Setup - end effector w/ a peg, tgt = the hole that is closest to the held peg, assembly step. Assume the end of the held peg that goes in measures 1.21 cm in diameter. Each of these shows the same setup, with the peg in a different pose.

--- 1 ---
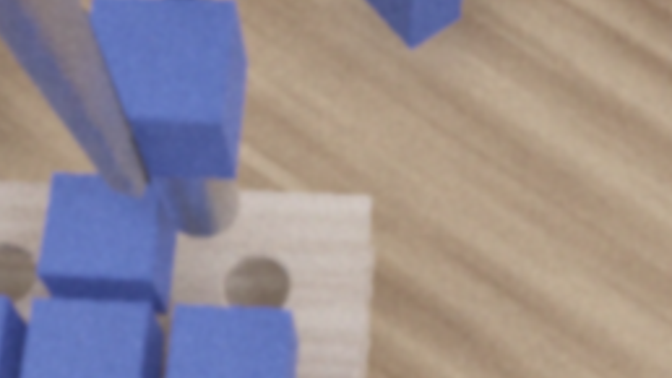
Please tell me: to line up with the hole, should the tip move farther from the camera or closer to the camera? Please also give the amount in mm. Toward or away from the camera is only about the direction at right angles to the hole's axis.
Closer, 3.2 mm
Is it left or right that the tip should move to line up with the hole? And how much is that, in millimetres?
Right, 4.7 mm
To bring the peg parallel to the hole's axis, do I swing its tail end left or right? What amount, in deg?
0°

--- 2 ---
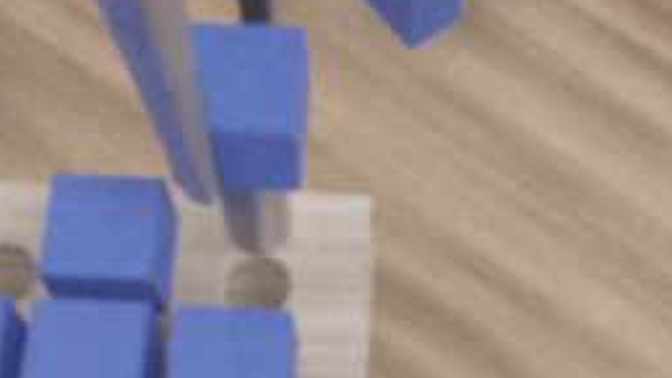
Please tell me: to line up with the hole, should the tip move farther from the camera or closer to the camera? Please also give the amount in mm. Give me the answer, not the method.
Closer, 4.5 mm
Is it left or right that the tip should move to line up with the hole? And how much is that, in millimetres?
Left, 3.1 mm
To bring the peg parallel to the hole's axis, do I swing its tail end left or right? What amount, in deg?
Left, 2°

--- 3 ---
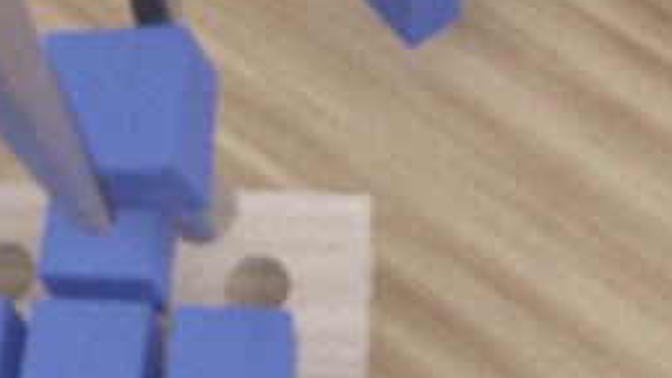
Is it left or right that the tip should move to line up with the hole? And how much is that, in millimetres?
Right, 4.8 mm
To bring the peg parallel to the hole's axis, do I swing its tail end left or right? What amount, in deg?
Right, 10°
